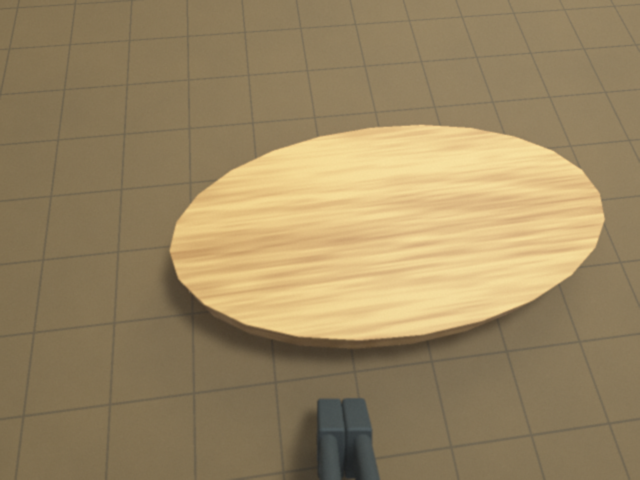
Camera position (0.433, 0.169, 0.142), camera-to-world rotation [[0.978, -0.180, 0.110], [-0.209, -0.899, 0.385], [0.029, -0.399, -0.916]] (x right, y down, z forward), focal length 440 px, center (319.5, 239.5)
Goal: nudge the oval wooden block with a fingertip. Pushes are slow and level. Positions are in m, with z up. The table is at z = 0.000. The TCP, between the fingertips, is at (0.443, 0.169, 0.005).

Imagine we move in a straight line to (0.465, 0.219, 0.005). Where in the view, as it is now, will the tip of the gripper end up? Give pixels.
(371, 249)

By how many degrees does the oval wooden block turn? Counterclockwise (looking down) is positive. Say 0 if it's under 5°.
-6
